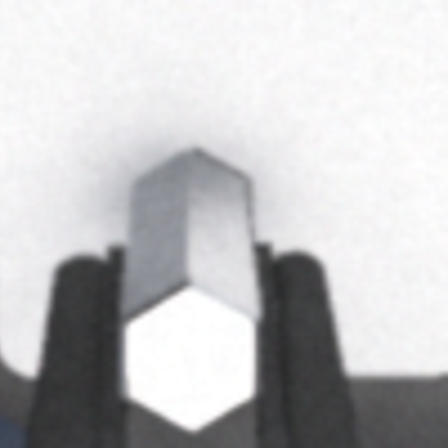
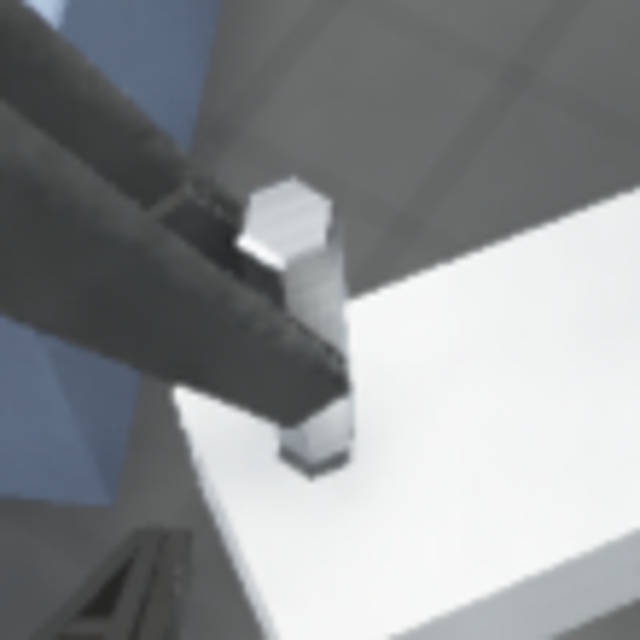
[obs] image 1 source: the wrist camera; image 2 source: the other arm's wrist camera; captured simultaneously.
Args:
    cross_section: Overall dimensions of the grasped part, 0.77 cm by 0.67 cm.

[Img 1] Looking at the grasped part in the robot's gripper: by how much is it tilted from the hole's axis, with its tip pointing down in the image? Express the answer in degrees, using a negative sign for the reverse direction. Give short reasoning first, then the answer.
Tip at (188, 209)
30 mm back along its center line: (190, 334)
If it were straight, that would be at (168, 324)
The difference has a component of 9.5 px down in the image
At about 19.87 px/mm, that's 9.5 / 19.87 = 0.5 mm
Its tail end leans asin(0.5 / 30) = 1° that way, so its tip points up in the image
So: -1
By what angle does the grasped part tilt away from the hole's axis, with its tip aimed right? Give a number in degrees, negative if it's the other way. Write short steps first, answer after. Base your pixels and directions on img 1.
Tip at (188, 209)
30 mm back along its center line: (190, 334)
If it were straight, that would be at (168, 324)
The difference has a component of 21.6 px right
At about 20.08 px/mm, that's 21.6 / 20.08 = 1.1 mm
Its tail end leans asin(1.1 / 30) = 2° that way, so its tip points left
So: -2
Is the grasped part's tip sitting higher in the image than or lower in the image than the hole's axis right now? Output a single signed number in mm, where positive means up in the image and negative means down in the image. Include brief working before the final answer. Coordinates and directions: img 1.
Tip at (188, 209), hole at (197, 210)
Gap along the axis ≈ 2.0 mm
Pushed straight in, it lands at (189, 203)
Its miss has a component of 7.6 px up in the image
Scale that way ≈ 16.1 px/mm
Offset = 7.6 / 16.1 = 0.5 mm
So: +0.5
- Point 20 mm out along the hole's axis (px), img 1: (187, 281)
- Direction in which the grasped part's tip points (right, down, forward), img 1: [0.00, -0.07, 1.00]
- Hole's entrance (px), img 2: (315, 443)
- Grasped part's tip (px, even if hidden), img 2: (317, 427)
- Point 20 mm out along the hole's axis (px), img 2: (301, 332)
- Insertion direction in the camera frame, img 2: [0.00, 0.43, 0.90]
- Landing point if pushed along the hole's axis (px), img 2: (318, 436)
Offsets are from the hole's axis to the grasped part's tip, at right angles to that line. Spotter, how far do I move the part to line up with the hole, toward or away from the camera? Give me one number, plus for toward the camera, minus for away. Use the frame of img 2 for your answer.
+0.6 mm
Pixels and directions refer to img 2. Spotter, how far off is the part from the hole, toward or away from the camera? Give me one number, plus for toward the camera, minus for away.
-0.6 mm
